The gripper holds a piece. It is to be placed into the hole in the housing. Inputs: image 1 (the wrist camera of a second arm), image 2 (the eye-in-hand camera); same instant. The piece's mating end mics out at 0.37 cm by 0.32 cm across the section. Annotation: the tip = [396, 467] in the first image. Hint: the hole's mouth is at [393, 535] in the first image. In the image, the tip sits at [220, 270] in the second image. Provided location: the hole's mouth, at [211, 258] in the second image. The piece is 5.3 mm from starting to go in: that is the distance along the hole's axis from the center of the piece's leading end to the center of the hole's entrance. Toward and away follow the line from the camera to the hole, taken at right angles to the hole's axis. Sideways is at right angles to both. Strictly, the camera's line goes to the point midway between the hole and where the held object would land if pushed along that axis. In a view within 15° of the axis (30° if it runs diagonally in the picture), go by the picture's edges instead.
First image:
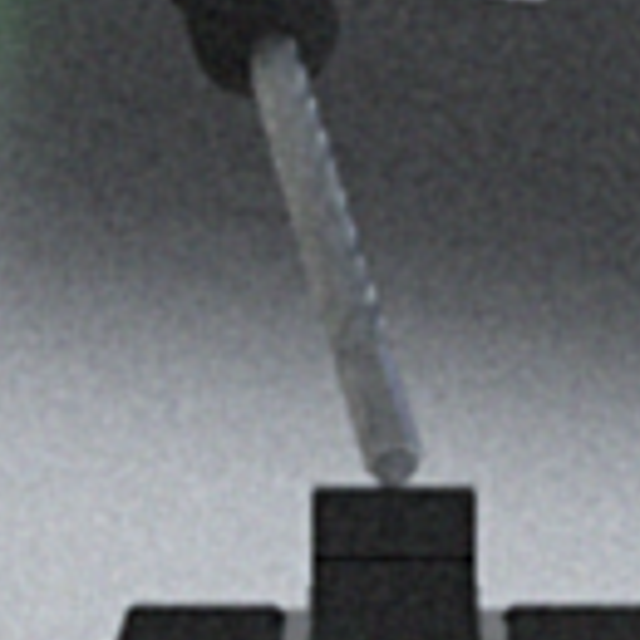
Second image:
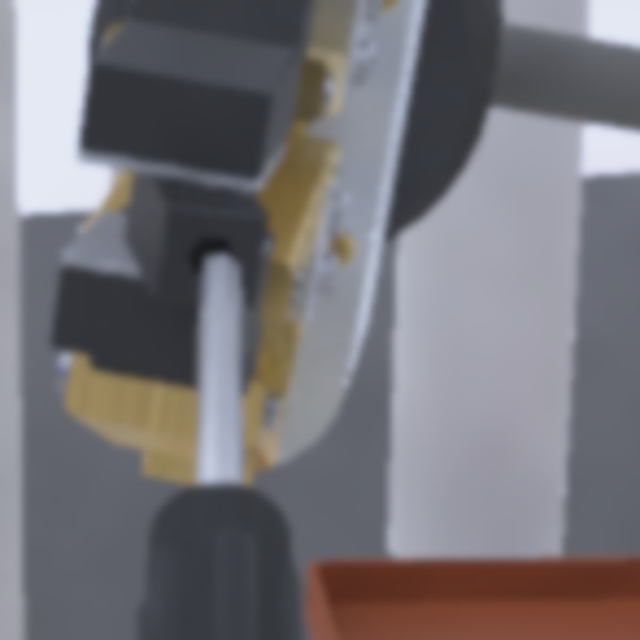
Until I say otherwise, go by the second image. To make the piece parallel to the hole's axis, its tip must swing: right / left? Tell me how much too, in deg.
13° left
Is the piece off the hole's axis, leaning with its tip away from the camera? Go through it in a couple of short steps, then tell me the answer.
Tip at [220, 270]
50 mm back along its center line: [219, 559]
If it were straight, that would be at [327, 448]
The difference has a component of 48.0 px away from the camera
At about 12.47 px/mm, that's 48.0 / 12.47 = 3.8 mm
Its tail end leans asin(3.8 / 50) = 4° that way, so its tip points towards the camera
=> No
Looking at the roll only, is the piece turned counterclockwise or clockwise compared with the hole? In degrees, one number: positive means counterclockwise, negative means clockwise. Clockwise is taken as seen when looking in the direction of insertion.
20
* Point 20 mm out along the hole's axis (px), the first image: [393, 288]
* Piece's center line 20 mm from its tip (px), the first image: [335, 264]
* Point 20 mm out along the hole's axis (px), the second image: [246, 316]
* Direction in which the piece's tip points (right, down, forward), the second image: [-0.02, -0.50, 0.86]
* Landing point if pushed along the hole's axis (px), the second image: [211, 256]
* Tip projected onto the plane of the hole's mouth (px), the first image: [396, 536]
